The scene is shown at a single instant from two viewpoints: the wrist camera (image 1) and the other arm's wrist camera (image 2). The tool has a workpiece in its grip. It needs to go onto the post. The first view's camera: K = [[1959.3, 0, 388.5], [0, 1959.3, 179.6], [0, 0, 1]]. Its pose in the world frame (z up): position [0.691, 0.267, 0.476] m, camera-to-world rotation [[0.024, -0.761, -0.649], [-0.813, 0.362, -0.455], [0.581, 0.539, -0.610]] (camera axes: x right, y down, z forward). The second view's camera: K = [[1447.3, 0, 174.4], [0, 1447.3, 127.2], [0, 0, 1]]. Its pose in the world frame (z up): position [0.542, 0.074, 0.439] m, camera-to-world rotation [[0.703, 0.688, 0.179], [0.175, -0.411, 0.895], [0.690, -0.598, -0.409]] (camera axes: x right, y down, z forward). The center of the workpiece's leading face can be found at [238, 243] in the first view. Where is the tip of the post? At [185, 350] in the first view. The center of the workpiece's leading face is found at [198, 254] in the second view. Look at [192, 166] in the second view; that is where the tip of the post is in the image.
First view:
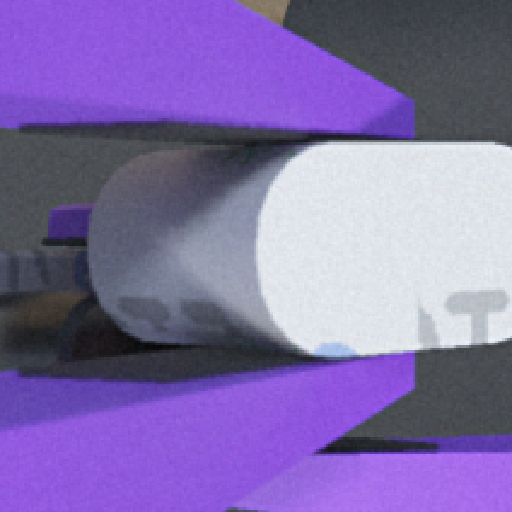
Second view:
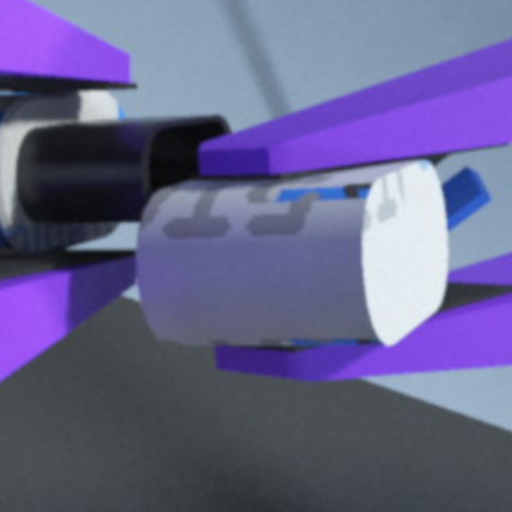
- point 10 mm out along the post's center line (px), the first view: [257, 353]
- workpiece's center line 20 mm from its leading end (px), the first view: [393, 245]
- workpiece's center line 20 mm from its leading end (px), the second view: [383, 248]
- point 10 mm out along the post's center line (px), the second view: [279, 164]
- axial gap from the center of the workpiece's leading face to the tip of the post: 0.20 cm
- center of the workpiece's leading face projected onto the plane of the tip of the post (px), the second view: [180, 254]
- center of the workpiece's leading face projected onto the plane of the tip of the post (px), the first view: [224, 243]

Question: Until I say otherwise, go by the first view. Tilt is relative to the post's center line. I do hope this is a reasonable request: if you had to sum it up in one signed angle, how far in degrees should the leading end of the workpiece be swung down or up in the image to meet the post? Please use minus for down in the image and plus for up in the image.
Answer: -2°

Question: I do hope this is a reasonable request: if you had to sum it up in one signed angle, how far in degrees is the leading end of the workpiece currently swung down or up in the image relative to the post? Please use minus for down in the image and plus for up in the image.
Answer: +2°

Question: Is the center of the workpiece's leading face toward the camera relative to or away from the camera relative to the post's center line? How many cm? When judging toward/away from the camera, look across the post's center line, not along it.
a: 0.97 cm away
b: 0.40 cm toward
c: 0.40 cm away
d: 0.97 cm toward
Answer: c

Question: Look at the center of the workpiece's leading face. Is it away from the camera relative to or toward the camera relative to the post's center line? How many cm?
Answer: away, 0.40 cm

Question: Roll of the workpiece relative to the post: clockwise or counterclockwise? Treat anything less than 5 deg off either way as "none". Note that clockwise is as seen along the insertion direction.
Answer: none

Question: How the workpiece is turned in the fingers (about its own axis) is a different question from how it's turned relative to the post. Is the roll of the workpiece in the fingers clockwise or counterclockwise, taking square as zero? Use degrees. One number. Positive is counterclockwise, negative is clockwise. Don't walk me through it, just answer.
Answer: 1

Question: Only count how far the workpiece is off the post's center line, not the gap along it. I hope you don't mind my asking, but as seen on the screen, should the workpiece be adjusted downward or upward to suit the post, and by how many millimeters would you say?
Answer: Downward, 9.0 mm

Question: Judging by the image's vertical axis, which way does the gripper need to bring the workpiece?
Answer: Down

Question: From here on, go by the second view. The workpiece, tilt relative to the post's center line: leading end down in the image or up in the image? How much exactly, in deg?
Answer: down, 2 deg
